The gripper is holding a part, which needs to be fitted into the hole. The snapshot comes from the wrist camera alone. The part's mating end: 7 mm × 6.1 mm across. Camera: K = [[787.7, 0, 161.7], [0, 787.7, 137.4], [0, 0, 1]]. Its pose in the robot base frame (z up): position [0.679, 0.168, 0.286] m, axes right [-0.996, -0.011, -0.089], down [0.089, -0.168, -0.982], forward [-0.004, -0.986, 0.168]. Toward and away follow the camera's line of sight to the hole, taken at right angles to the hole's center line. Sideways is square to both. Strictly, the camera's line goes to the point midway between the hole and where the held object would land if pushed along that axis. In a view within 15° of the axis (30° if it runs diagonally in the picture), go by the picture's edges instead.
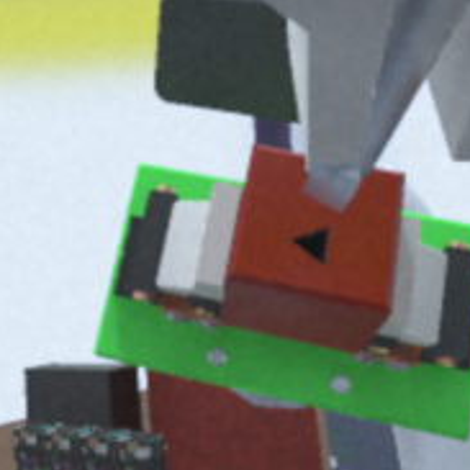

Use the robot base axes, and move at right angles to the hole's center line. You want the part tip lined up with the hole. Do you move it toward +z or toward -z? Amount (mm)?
-z, 0.5 mm
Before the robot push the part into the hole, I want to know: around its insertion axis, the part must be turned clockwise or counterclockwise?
Clockwise
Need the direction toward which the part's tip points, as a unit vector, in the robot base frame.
[0.05, -0.95, -0.30]
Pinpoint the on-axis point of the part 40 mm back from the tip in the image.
[397, 53]
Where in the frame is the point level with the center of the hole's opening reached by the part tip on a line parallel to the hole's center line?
[308, 242]
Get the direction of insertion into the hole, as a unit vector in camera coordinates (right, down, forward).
[0.04, 0.46, 0.89]
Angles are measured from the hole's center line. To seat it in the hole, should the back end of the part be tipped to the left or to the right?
left
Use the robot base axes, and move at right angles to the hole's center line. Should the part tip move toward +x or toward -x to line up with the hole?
-x
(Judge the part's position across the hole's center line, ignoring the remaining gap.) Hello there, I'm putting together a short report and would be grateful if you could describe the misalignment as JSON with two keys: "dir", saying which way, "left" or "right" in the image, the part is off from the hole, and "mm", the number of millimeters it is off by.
{"dir": "left", "mm": 1.2}
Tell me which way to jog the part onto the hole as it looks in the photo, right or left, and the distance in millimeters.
Right, 1.2 millimeters
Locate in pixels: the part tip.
[326, 193]
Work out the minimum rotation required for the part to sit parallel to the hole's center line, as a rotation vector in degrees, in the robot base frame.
[0, 1, -3]
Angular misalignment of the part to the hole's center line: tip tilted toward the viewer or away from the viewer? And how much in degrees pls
Toward, 1°
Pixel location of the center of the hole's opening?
[314, 244]
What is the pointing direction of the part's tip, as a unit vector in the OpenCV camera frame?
[-0.02, 0.46, 0.89]
